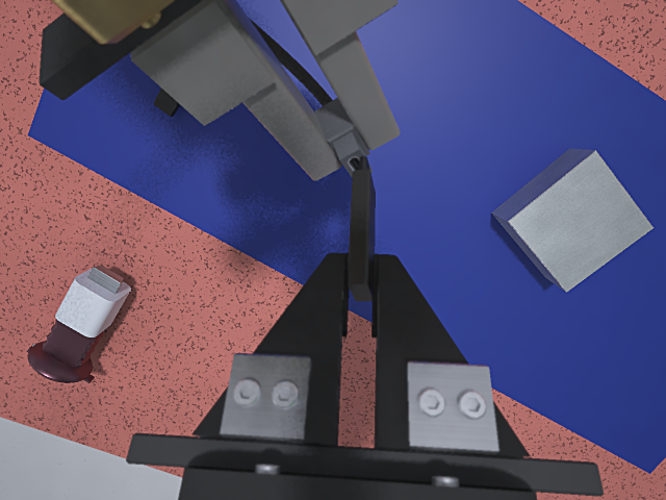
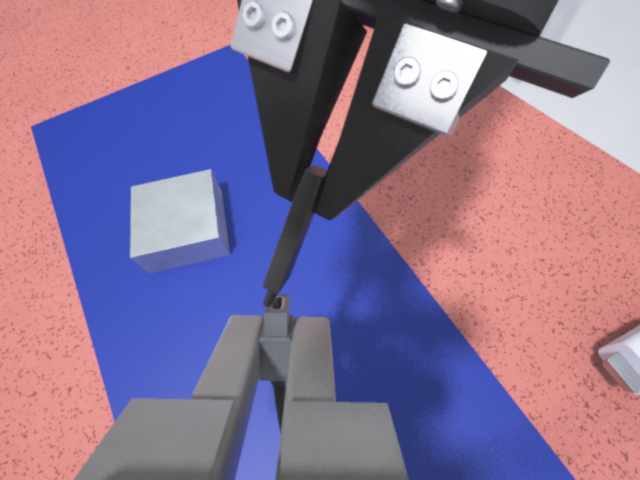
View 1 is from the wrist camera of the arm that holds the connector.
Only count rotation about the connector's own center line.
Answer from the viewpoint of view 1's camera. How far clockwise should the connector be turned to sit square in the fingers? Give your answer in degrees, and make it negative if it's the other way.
10

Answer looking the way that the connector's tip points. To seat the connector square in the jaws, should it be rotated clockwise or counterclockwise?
clockwise

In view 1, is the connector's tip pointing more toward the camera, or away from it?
away

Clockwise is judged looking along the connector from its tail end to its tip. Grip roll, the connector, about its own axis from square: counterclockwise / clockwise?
counterclockwise

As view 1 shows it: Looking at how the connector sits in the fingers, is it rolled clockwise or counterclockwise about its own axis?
counterclockwise
